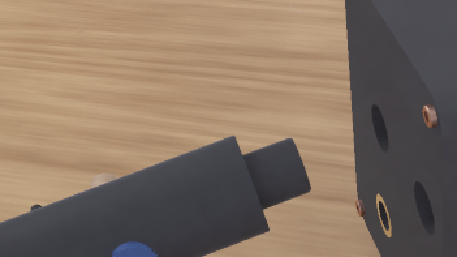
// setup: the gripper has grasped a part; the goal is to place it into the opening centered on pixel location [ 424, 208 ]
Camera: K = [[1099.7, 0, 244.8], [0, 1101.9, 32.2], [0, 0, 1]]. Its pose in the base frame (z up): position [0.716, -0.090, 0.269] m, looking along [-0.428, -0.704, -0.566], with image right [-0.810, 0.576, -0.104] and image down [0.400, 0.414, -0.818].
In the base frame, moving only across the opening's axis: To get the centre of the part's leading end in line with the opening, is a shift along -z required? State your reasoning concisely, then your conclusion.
Move down in the image ≈ 17.2 mm, along [0.26, 0.65, -0.72]
Move farther from the camera ≈ 16.4 mm, along [-0.27, -0.67, -0.70]
z: 17.2 × -0.72 + 16.4 × -0.7 = -23.9 mm
Answer: yes
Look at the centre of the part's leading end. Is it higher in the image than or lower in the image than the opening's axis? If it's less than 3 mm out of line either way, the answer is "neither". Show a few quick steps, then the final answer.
Tip at [301, 164], opening at [424, 208]
Gap along the axis ≈ 29.9 mm
Pushed straight in, it lands at [422, 134]
Its miss has a component of 72.0 px up in the image
Scale that way ≈ 4.18 px/mm
Offset = 72.0 / 4.18 = 17.2 mm
Answer: higher
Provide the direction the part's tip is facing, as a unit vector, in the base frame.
[-0.92, 0.36, 0.15]
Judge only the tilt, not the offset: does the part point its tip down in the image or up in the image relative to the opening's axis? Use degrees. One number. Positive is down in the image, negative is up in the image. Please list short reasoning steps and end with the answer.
Tip at [301, 164]
50 mm back along its center line: [98, 240]
If it were straight, that would be at [89, 215]
The difference has a component of 25.7 px down in the image
At about 4.43 px/mm, that's 25.7 / 4.43 = 5.8 mm
Its rear end leans asin(5.8 / 50) = 7° that way, so its tip points up in the image
Answer: -7
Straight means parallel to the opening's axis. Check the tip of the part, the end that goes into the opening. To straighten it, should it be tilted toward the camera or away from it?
Away from it
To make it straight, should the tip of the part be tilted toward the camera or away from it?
The tip should be tilted 6° away from the camera.
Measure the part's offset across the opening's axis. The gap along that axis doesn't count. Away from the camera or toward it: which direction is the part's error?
Toward the camera.
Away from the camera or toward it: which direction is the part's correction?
Away from the camera.
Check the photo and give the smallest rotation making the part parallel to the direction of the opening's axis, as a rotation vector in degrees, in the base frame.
[-3, -8, -1]
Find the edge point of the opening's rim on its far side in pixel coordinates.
[417, 209]
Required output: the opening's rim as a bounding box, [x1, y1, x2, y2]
[414, 181, 434, 235]
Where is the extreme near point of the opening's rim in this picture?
[431, 207]
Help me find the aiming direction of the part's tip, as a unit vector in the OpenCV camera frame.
[0.94, -0.34, 0.06]
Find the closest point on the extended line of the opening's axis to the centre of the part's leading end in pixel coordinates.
[309, 237]
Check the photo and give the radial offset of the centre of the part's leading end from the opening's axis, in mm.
23.7 mm
